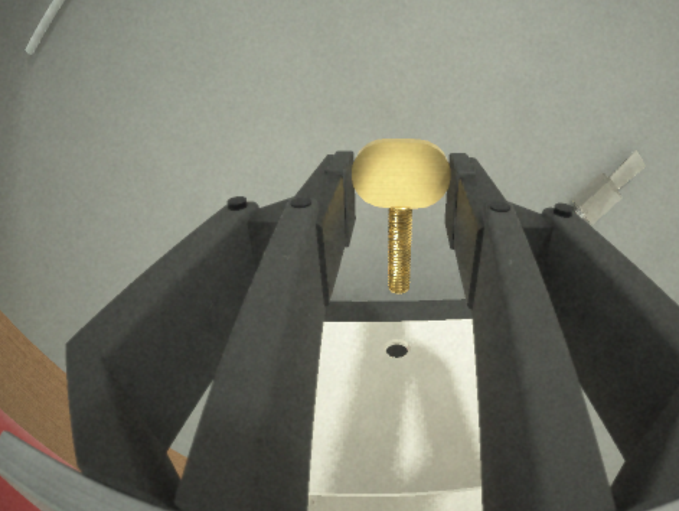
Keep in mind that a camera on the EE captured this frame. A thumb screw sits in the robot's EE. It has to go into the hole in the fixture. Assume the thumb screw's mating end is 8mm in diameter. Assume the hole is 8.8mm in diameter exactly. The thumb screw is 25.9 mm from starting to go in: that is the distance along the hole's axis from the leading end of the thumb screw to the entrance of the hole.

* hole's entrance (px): (396,348)
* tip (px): (398,287)
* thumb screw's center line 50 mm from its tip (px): (401,153)
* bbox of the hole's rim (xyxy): [385, 340, 408, 356]
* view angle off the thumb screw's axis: 53.3°
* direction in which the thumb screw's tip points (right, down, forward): [-0.02, 0.91, 0.41]
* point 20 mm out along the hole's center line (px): (397,309)
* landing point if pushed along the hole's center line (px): (397,338)

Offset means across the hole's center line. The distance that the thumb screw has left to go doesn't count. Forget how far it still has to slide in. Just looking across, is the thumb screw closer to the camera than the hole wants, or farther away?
farther away

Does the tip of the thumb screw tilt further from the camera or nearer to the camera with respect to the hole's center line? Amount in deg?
0.0°
